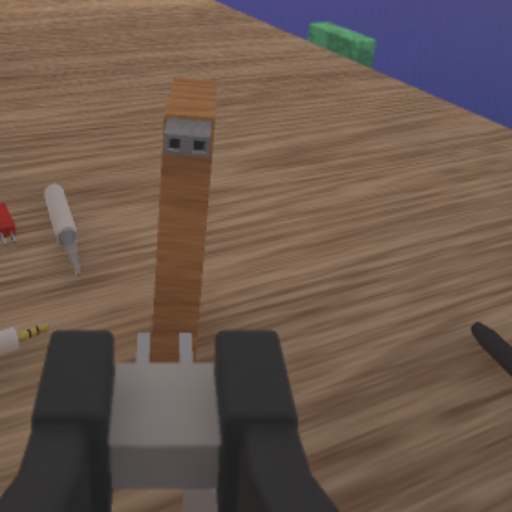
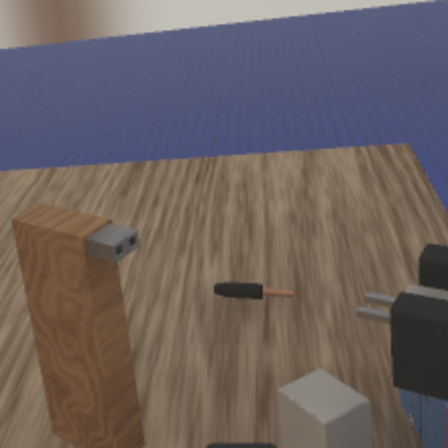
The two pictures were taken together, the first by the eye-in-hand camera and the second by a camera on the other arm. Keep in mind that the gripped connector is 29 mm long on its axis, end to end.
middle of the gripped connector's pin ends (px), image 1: (164, 337)
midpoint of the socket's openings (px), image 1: (186, 145)
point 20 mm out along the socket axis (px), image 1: (182, 173)
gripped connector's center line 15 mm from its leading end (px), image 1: (164, 398)
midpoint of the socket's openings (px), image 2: (126, 246)
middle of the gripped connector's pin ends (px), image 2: (361, 304)
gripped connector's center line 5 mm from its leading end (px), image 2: (379, 307)
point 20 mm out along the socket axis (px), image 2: (169, 256)
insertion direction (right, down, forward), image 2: [-0.72, -0.10, 0.68]
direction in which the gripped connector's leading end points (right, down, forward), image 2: [-0.78, -0.08, 0.62]
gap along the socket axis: 89.7 mm
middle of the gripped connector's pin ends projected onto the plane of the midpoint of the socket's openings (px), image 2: (128, 245)
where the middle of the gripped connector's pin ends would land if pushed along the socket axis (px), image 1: (189, 146)
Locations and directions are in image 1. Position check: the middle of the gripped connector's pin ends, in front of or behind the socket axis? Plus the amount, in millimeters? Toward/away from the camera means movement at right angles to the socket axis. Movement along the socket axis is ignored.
0.3 mm behind
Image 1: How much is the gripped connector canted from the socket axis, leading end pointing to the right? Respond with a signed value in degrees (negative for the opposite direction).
-5
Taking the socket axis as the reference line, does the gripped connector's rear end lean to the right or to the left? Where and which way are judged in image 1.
right
